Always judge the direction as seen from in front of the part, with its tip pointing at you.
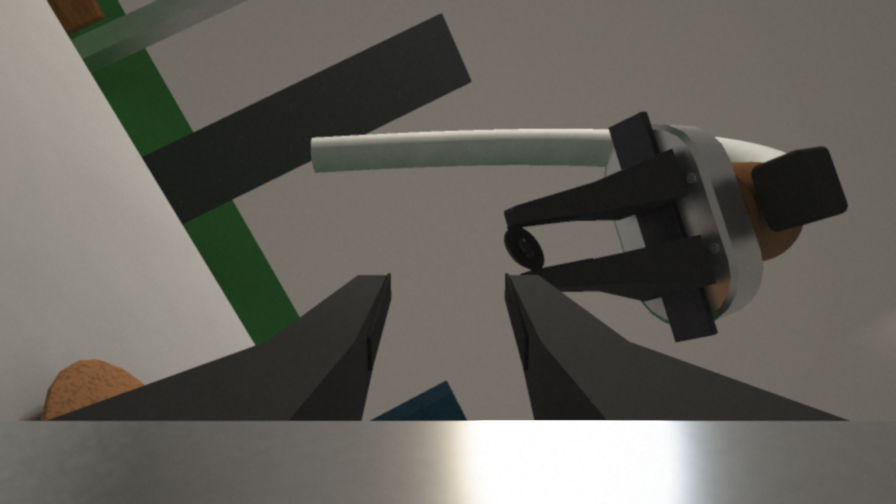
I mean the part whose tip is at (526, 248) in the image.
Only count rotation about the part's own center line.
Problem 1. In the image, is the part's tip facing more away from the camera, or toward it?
toward

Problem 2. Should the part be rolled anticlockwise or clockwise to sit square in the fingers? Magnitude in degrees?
21° clockwise
